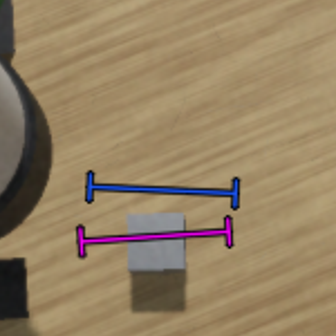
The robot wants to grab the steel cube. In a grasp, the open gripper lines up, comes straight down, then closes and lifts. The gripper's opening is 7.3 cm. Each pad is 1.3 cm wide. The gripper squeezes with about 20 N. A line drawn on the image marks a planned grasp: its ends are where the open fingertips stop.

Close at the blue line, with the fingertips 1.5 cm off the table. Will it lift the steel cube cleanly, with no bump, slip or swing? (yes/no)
no
